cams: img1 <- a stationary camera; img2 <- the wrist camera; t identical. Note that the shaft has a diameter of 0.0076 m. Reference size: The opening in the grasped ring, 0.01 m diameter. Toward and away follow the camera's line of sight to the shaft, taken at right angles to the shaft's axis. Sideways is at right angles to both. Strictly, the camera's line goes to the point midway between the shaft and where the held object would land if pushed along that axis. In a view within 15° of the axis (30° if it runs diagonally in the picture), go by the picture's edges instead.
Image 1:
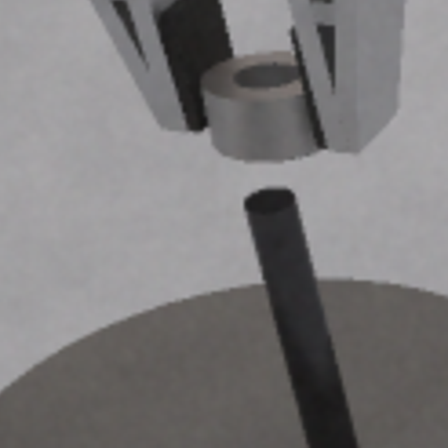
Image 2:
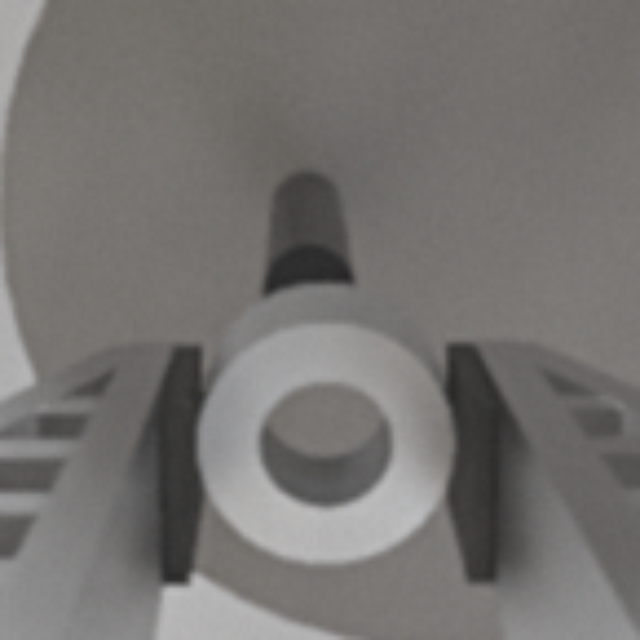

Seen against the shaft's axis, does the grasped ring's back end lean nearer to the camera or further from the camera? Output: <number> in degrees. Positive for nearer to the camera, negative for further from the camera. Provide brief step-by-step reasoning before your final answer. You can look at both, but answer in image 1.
If it were straight, the grasped ring would be seen about 61° from end-on
It's seen about 67° from end-on
Its back end leans 67 - 61 = 6° further from the camera, so its leading end points nearer to the camera
So: -6

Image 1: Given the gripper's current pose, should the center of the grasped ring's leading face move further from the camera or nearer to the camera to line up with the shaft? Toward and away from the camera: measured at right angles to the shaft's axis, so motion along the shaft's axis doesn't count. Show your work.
Leading end at (277,137), shaft at (269,200)
Gap along the axis ≈ 6.4 mm
Pushed straight on, it lands at (286,174)
Its miss has a component of 22.1 px further from the camera
Scale that way ≈ 3.39 px/mm
Offset = 22.1 / 3.39 = 6.5 mm
So: nearer
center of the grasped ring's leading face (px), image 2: (324,397)
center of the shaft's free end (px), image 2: (309,290)
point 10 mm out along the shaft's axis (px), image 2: (310,314)
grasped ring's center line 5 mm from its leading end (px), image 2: (325,421)
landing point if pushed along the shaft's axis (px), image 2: (323,378)
